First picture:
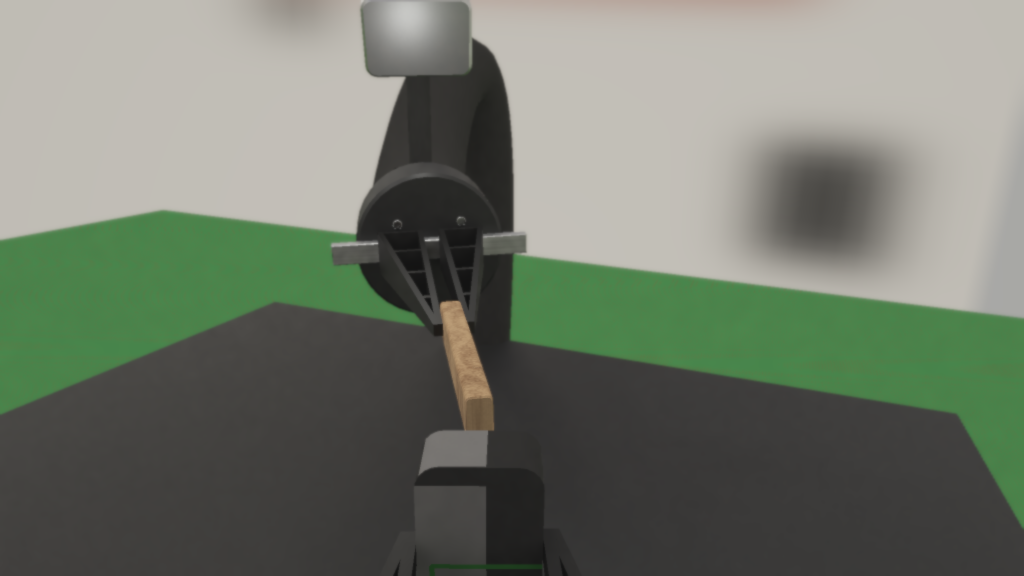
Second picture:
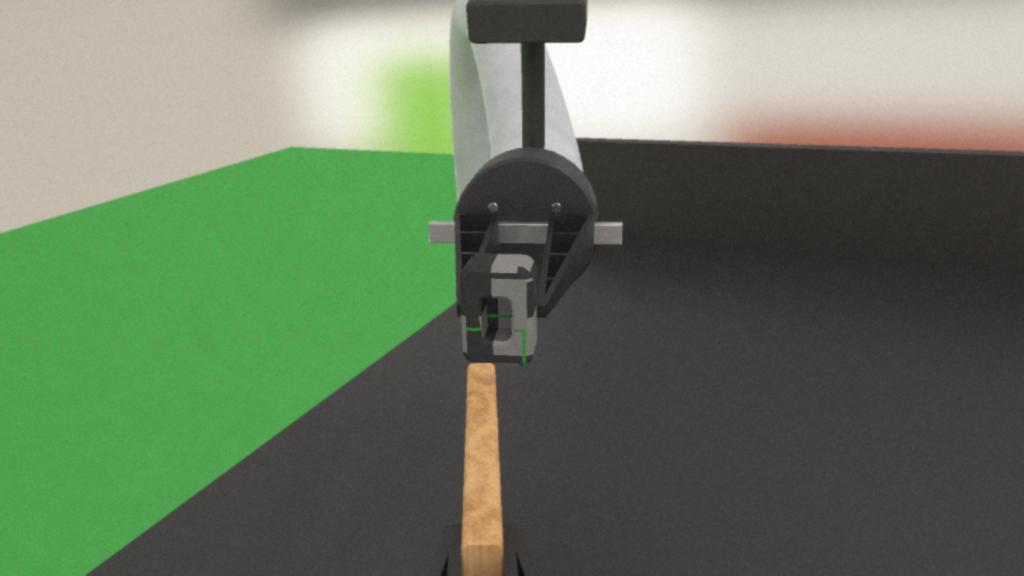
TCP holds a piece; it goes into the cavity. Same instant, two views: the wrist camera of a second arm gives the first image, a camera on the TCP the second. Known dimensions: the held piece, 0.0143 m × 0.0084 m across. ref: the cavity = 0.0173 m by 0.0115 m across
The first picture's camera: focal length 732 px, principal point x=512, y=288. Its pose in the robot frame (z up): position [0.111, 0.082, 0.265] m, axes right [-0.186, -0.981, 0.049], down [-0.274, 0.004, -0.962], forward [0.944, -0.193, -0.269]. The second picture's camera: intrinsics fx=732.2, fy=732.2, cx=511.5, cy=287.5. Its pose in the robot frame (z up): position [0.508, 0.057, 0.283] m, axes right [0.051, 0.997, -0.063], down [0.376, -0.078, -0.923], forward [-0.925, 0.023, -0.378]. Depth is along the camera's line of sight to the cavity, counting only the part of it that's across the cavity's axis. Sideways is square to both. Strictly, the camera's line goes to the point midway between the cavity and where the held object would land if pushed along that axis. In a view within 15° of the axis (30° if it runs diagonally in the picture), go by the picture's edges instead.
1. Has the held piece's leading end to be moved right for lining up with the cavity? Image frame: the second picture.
No
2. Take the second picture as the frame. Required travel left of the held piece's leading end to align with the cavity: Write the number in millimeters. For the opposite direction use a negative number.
3.3
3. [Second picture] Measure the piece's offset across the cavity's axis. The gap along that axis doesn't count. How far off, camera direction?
1.8 mm too far from the camera.
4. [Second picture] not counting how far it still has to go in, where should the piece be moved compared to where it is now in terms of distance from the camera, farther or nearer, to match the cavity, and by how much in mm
nearer, 1.8 mm
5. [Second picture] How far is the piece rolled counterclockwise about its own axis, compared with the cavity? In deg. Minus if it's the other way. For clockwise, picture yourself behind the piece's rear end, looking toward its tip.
-1
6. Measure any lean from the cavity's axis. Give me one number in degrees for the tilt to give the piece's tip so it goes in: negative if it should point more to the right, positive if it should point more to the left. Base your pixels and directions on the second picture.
-9°
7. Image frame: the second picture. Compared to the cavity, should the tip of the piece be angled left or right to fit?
Right.
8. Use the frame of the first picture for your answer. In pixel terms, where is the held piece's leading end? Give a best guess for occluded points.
x=479, y=418
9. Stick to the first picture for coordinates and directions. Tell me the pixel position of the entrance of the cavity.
x=482, y=504
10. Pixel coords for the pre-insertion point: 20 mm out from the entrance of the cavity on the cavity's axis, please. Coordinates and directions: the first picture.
x=485, y=457
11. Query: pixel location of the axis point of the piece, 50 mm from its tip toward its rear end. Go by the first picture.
x=460, y=351
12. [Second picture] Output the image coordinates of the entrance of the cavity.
x=495, y=320
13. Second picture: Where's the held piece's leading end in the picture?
x=481, y=383
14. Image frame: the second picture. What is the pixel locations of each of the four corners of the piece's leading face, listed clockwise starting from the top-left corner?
x=469, y=364, x=493, y=363, x=493, y=401, x=469, y=402
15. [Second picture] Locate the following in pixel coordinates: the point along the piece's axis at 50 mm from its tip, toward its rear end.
x=482, y=474
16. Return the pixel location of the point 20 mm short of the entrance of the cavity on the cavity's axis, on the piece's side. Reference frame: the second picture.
x=486, y=342
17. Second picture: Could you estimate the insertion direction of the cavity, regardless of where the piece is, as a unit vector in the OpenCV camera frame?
[0.13, -0.33, 0.94]
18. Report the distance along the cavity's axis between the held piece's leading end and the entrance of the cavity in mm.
45.6 mm
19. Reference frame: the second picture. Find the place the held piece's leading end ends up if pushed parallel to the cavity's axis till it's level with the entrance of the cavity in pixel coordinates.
x=502, y=328
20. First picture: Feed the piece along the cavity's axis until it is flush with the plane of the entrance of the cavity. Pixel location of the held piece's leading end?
x=472, y=514
